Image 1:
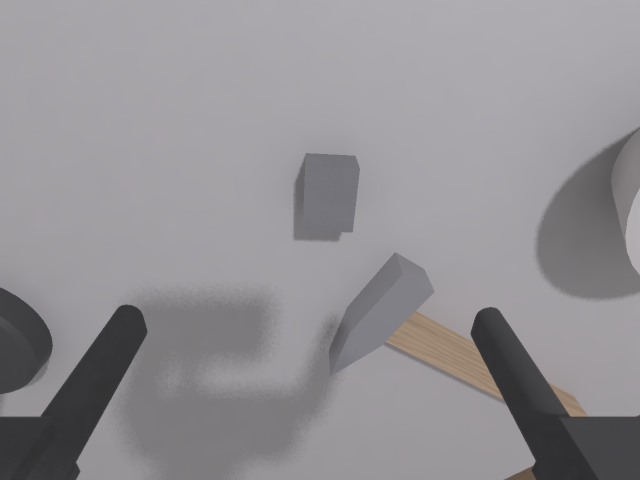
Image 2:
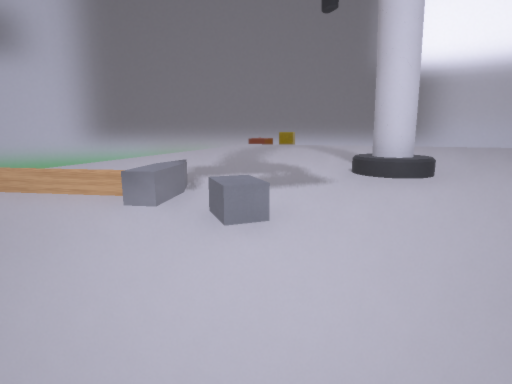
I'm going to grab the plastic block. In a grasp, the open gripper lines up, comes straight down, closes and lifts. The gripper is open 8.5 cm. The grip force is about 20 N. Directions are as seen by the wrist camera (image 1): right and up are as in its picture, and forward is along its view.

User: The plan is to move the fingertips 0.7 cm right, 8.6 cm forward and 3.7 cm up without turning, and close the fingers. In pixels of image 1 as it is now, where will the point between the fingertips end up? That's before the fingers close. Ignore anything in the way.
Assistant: (329, 209)

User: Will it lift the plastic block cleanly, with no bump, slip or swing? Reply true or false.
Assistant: false
